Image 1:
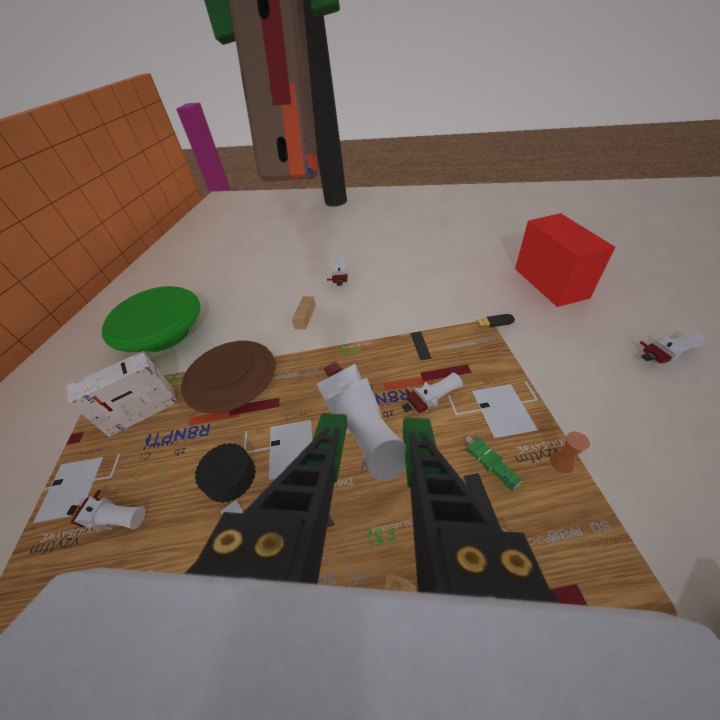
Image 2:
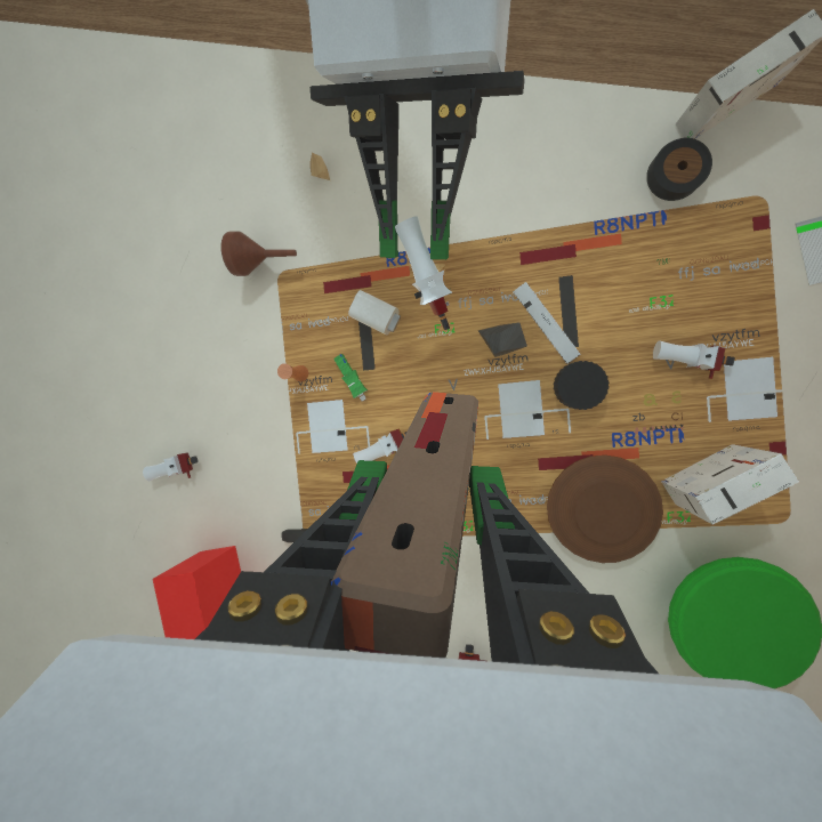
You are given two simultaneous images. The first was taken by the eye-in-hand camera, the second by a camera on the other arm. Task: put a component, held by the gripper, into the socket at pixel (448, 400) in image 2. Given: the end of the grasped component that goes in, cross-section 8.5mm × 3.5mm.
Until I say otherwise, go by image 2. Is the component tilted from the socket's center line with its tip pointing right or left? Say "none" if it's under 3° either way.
right

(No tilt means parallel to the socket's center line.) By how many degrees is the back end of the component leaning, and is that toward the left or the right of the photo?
24°, toward the left.

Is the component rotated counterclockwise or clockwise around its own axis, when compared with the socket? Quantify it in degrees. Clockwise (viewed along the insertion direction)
counterclockwise, 17°

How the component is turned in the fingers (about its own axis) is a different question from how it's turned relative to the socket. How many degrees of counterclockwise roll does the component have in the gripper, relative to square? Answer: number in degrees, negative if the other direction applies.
21

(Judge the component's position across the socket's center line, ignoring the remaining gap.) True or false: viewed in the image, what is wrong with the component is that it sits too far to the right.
False

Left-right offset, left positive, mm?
3.0 mm

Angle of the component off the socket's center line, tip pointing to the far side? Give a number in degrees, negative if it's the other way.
-2

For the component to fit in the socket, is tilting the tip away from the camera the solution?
Yes

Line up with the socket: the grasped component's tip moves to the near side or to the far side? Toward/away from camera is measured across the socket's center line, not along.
near side

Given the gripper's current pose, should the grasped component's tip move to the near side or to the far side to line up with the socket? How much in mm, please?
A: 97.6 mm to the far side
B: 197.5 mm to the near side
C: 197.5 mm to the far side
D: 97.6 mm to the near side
D

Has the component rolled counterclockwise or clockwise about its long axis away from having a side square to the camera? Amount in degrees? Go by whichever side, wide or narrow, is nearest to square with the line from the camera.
Unclear from this view: somewhere between 20° clockwise and 18° counterclockwise. A closer look or another angle would help.
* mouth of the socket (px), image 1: (282, 149)
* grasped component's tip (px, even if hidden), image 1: (331, 372)
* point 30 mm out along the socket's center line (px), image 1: (258, 143)
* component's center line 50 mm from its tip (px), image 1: (369, 430)
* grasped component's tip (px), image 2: (447, 328)
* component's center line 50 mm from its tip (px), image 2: (417, 251)
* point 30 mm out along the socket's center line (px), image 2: (453, 329)
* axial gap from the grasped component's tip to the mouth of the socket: 12.4 mm
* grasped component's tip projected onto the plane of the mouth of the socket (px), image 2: (445, 347)
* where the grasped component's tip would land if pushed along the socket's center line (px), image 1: (334, 360)
